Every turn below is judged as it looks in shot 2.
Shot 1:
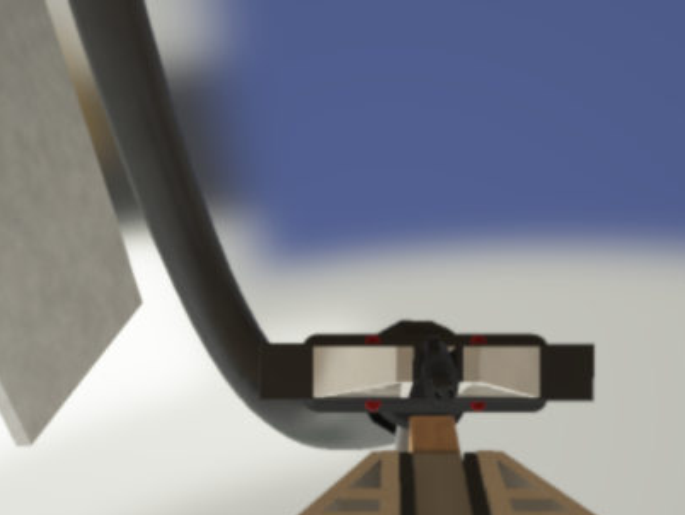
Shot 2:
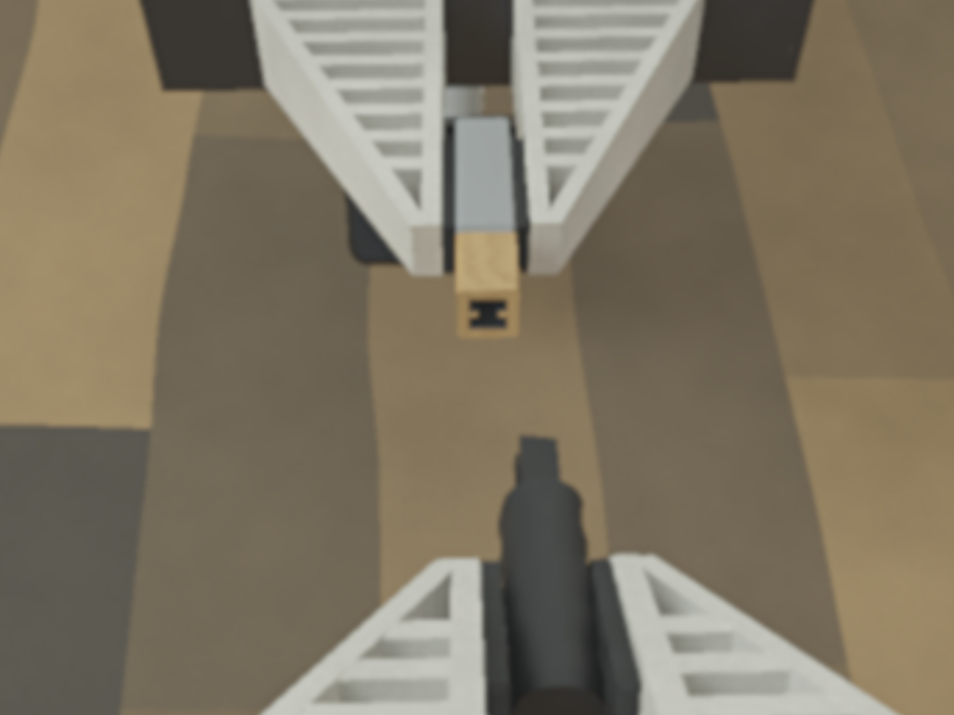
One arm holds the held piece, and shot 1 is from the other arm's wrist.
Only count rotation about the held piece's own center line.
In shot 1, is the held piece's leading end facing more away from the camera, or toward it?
toward
